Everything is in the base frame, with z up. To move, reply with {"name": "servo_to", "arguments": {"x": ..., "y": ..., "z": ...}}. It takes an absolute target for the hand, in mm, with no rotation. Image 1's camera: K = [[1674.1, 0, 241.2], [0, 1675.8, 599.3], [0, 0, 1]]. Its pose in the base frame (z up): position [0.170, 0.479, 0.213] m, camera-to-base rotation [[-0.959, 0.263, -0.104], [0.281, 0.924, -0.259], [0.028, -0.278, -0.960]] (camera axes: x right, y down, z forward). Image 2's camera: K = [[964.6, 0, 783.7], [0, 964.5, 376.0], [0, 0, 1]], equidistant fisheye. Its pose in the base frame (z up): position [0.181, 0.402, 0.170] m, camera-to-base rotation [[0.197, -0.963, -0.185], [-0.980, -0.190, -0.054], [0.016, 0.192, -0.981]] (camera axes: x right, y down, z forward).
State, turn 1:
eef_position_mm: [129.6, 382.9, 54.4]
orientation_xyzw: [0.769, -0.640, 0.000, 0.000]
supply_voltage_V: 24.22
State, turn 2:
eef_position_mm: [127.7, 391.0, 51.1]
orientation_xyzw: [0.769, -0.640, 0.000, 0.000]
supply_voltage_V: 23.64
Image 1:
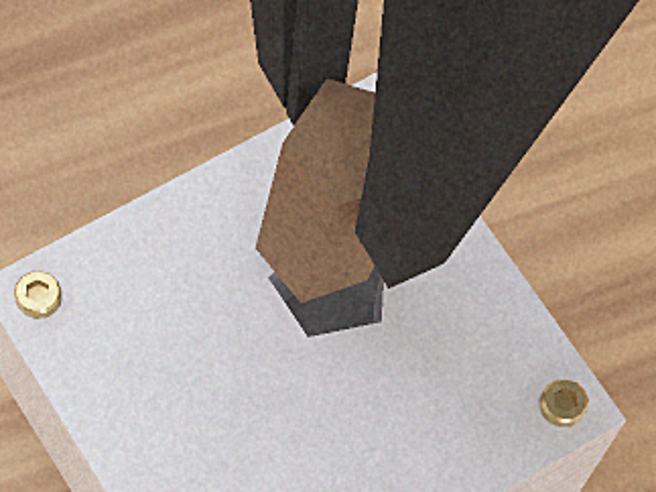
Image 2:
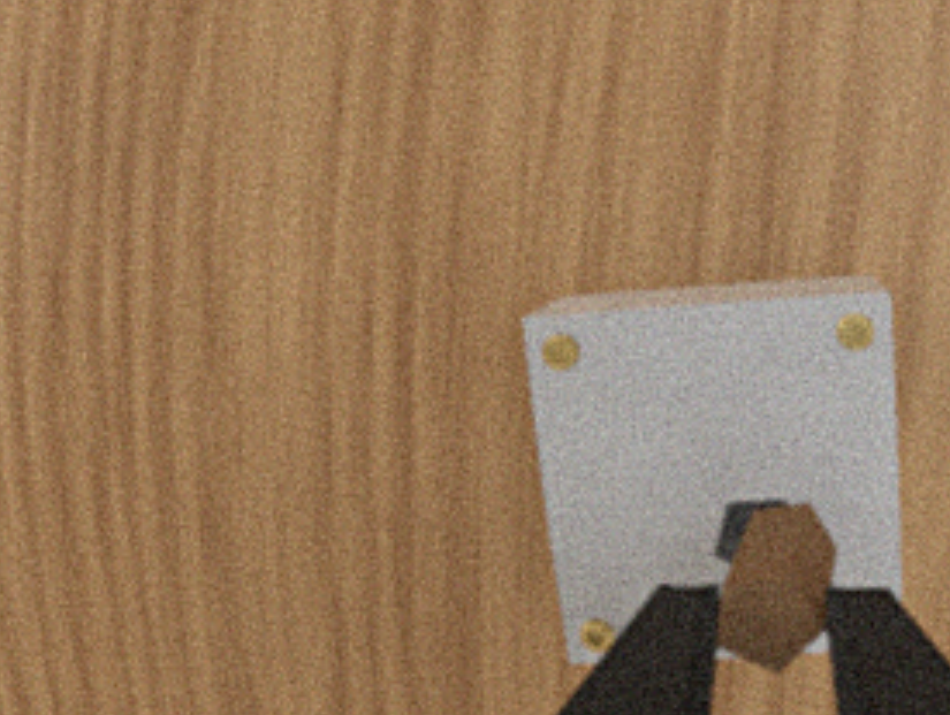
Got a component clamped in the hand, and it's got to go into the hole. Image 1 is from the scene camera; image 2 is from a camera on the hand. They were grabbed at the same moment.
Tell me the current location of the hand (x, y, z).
[127.7, 391.0, 51.1]
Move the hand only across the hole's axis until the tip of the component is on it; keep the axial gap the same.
{"name": "servo_to", "arguments": {"x": 127.1, "y": 395.8, "z": 51.1}}
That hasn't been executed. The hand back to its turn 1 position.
{"name": "servo_to", "arguments": {"x": 129.6, "y": 382.9, "z": 54.4}}
